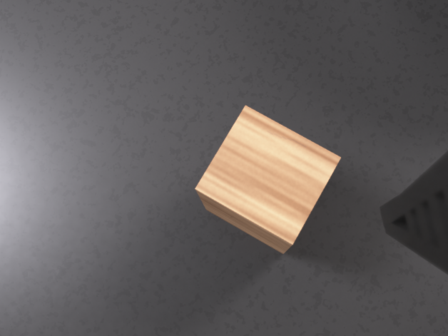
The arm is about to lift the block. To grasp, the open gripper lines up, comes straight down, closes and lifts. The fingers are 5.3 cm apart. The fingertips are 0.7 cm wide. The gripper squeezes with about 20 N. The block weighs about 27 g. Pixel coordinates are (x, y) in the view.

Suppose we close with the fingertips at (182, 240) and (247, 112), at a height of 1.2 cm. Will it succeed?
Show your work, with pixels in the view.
Way in: clear.
The fingers overlap it by 3.2 cm from their tips.
Width at the pads: 2.9 cm
Once gripped, the pads press on it head-on.
Weight: about 27 g
Center of mass: (266, 186), 1.7 cm horizontally from the middle of where it's gripped
The pads can hold that.
Answer: Yes.
